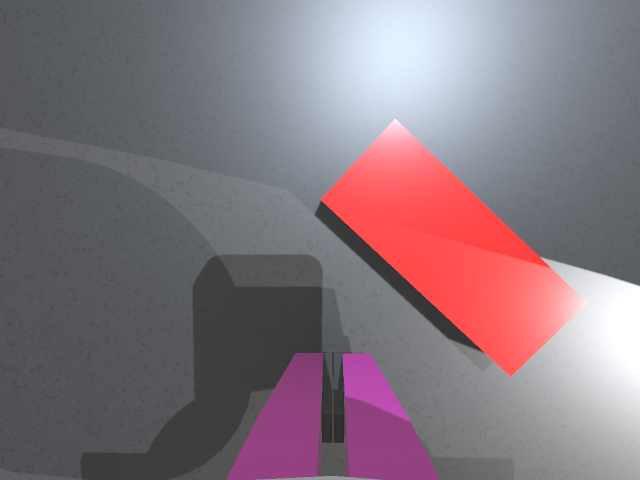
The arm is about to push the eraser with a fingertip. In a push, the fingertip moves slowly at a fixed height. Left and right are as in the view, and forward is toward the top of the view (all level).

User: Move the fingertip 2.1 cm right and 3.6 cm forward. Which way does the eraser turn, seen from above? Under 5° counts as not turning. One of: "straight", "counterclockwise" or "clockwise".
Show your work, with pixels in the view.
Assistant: The push goes from (332, 366) to (420, 225).
In the view, it goes mostly up.
The center of mass is at (447, 247).
The push's line passes left of the center of mass.
Pushing up, left of the center of mass, turns it clockwise.
Answer: clockwise
